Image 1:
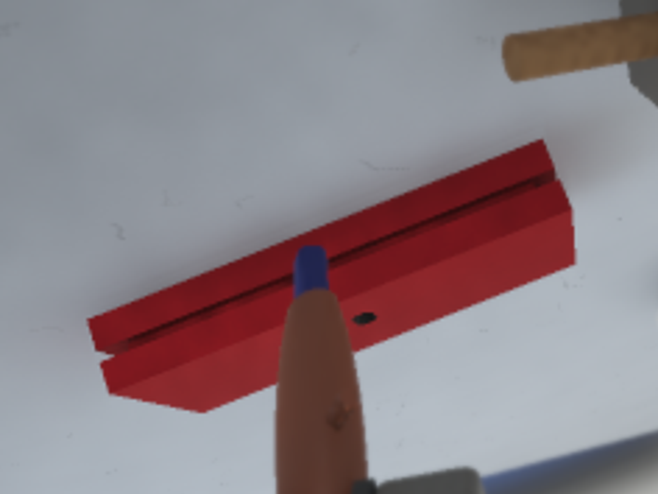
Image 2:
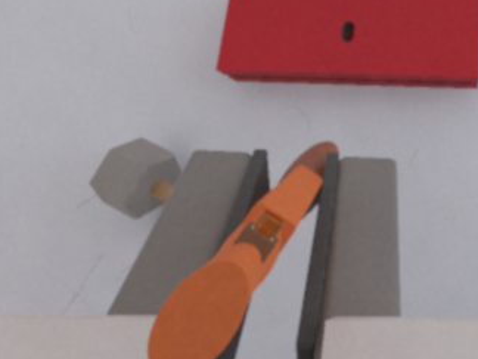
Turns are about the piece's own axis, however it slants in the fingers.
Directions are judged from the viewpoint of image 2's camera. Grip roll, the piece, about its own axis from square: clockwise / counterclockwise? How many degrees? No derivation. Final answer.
31° clockwise
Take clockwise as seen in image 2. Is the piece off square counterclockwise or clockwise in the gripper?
clockwise
